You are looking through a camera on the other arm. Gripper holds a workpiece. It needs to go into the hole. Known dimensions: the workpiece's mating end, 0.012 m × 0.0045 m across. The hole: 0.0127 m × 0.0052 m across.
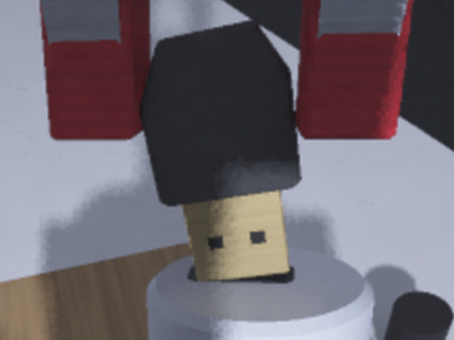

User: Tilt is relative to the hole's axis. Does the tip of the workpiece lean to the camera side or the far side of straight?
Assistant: It leans to the far side, by 11°.

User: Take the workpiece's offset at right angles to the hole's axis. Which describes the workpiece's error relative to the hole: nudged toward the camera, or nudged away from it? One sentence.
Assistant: It's nudged toward the camera.

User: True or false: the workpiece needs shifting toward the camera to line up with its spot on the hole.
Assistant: False

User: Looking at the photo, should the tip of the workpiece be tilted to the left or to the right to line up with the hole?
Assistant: To the left.

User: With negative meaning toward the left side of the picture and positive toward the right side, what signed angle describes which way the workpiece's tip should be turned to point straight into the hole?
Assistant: -8°
